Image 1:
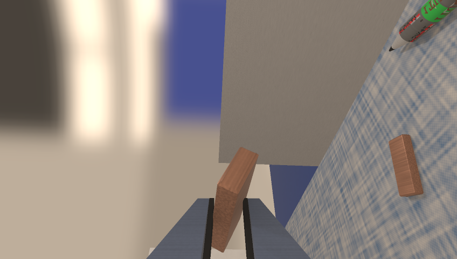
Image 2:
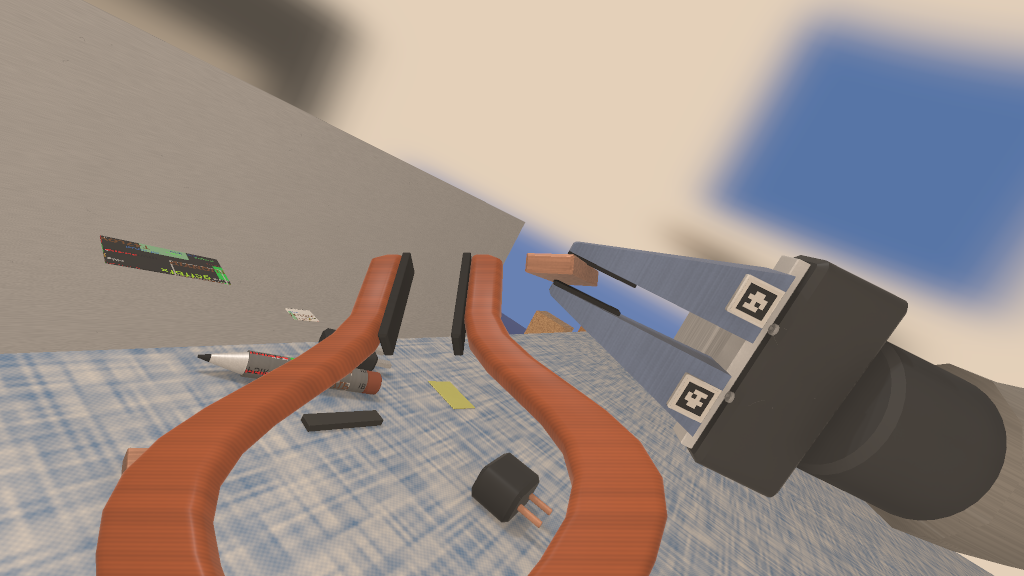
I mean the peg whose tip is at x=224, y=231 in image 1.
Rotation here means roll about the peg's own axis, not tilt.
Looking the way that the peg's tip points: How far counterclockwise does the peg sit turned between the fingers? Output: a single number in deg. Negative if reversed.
-26

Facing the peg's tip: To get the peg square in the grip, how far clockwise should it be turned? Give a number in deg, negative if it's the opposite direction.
26

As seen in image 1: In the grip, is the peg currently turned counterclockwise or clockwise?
Clockwise

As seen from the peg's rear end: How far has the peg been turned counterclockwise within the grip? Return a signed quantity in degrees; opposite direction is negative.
-26

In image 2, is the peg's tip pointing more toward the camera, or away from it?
Toward
